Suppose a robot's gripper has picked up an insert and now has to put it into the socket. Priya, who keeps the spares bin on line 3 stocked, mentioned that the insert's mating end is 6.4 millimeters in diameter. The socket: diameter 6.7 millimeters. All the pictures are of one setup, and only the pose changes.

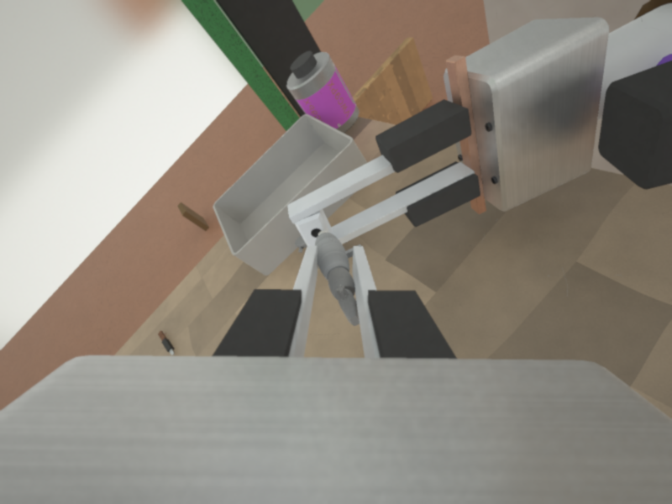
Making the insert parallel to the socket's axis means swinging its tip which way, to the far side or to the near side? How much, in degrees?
4° to the near side

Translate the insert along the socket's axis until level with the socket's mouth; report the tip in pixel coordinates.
(323, 233)

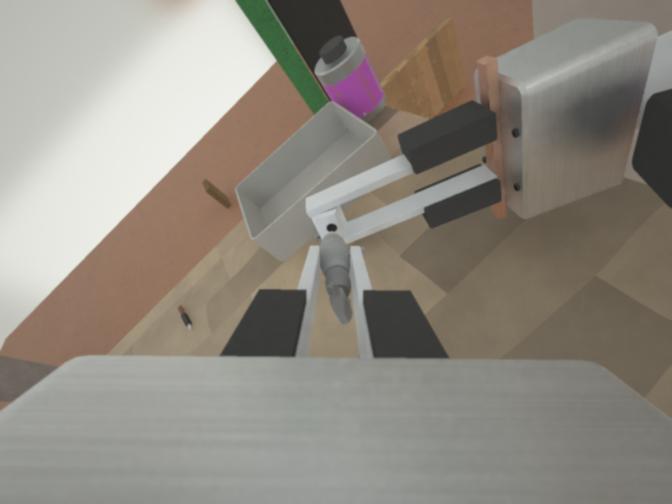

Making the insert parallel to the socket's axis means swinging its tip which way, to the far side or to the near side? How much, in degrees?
10° to the near side

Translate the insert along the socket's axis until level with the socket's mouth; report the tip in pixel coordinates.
(331, 230)

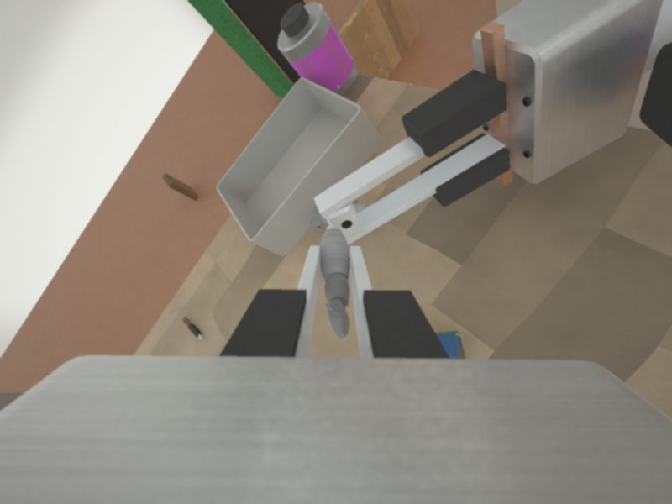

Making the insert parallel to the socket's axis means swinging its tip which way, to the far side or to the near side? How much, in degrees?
3° to the near side

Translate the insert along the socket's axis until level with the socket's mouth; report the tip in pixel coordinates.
(332, 226)

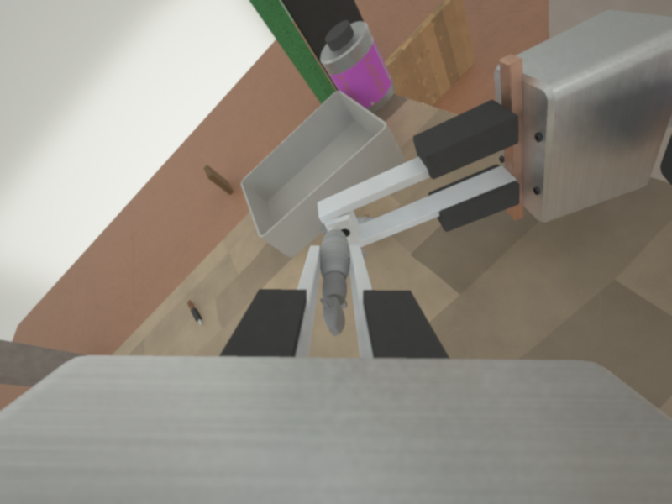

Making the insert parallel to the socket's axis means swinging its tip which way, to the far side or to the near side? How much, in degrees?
3° to the near side

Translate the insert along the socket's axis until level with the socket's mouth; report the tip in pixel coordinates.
(335, 229)

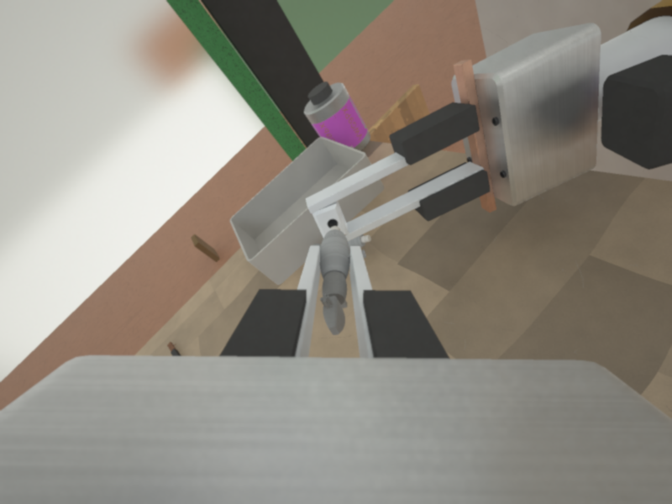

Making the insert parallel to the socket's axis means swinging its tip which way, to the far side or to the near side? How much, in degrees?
9° to the far side

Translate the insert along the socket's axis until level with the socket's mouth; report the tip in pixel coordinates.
(334, 221)

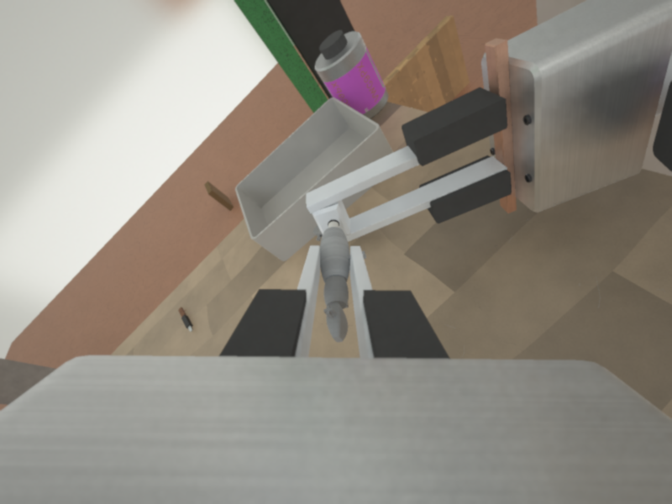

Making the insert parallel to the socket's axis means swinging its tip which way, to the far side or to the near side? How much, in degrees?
9° to the far side

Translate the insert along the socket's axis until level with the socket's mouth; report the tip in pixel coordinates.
(333, 224)
